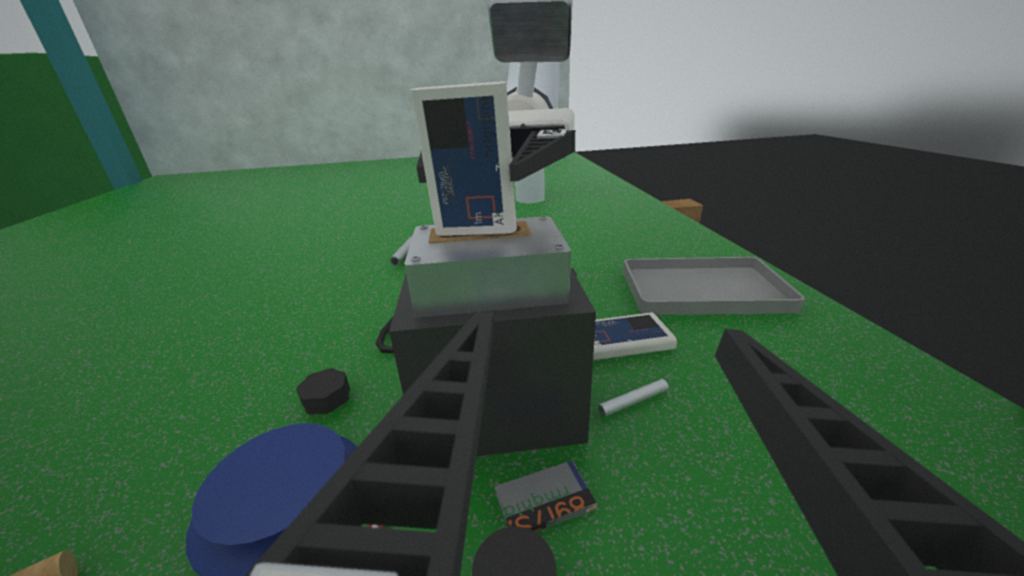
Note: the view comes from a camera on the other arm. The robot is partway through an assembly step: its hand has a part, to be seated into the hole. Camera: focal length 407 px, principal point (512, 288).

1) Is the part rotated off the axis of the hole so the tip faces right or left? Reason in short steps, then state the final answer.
Tip at (476, 230)
50 mm back along its center line: (465, 142)
If it were straight, that would be at (468, 141)
The difference has a component of 3.0 px left
At about 1.9 px/mm, that's 3.0 / 1.9 = 1.6 mm
Its top leans asin(1.6 / 50) = 2° that way, so its tip points right
Answer: right

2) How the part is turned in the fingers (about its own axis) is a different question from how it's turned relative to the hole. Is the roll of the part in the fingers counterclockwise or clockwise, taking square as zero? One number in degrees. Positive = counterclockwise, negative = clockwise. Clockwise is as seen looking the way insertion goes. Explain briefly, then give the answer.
Across its tip, its midline runs from (436, 232) to (516, 229)
Square in the fingers, that would run from (438, 230) to (515, 231)
So it's rolled about 7° counterclockwise
Answer: 7

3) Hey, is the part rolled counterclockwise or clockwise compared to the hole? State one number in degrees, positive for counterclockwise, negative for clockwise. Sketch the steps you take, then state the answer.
Across its tip, its midline runs from (436, 232) to (516, 229)
Matched to the hole, that would run from (435, 235) to (516, 226)
So it's rolled about 10° clockwise
Answer: -10

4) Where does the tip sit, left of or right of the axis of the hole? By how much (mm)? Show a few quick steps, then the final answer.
Tip at (476, 230), hole at (479, 230)
Gap along the axis ≈ 1.1 mm
Pushed straight in, it lands at (476, 232)
Its miss has a component of 3.5 px left
Scale that way ≈ 1.69 px/mm
Offset = 3.5 / 1.69 = 2.1 mm
Answer: left, 2.1 mm

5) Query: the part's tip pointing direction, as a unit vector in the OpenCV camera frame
[0.07, 0.86, 0.50]

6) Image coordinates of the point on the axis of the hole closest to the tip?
(479, 229)

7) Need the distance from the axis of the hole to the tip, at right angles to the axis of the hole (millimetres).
3.1 mm
